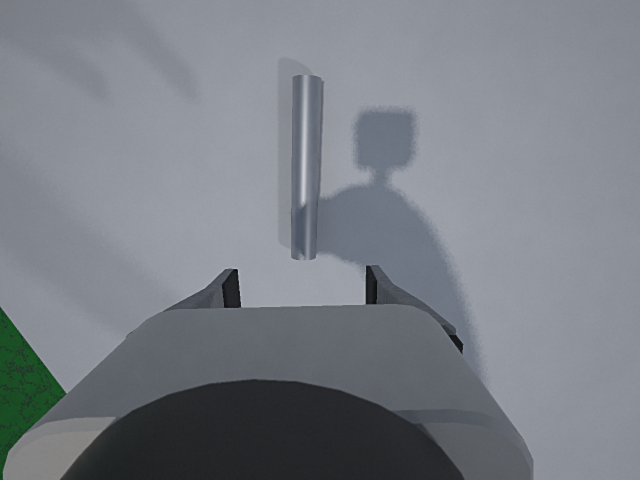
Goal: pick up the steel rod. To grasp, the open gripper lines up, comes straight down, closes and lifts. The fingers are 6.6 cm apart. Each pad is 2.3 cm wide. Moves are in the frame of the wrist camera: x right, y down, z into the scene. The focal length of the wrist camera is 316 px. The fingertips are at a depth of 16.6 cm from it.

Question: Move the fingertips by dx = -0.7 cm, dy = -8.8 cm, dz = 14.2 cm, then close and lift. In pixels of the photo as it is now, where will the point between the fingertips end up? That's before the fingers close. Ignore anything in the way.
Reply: (303, 175)

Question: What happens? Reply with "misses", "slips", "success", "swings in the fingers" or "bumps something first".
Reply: success

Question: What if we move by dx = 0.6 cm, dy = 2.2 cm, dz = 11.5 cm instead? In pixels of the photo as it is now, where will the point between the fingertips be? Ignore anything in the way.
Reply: (316, 292)

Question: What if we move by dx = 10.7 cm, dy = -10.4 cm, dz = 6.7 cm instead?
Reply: (452, 132)

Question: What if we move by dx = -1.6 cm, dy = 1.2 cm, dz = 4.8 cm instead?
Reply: (282, 295)
